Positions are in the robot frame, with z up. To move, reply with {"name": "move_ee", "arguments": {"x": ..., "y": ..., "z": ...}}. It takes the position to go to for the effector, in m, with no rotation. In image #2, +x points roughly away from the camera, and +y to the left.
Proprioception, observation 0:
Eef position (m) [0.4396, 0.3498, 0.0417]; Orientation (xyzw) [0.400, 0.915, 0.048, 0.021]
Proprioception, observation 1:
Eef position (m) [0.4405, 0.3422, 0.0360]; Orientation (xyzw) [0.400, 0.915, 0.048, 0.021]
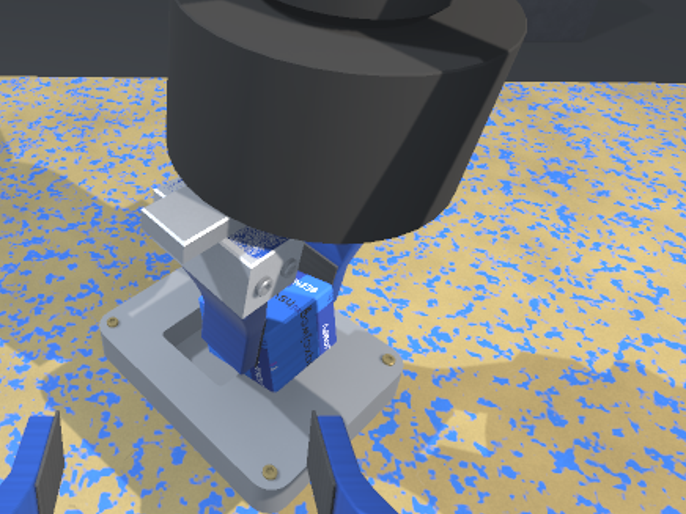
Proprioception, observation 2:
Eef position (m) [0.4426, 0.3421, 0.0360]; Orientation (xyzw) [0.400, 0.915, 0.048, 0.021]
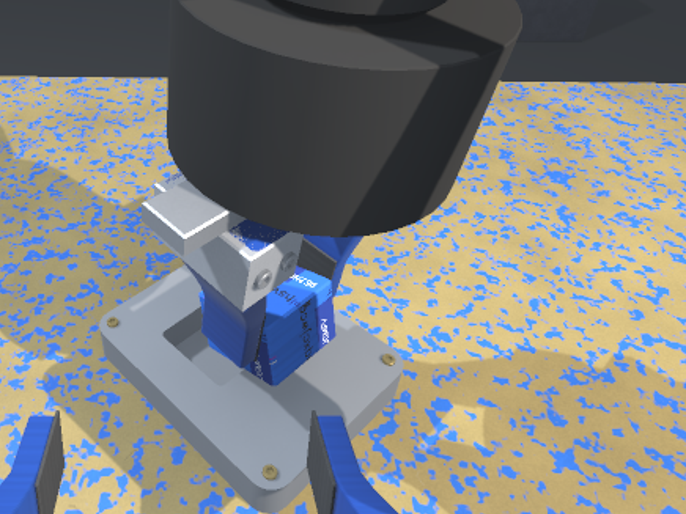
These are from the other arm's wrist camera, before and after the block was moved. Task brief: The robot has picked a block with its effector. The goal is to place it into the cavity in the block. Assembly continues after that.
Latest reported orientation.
[0.400, 0.915, 0.048, 0.021]
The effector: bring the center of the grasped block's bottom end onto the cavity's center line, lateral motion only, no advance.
{"name": "move_ee", "arguments": {"x": 0.4551, "y": 0.3577, "z": 0.0360}}
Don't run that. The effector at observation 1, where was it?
[0.4405, 0.3422, 0.0360]
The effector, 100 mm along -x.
{"name": "move_ee", "arguments": {"x": 0.3426, "y": 0.3421, "z": 0.0360}}
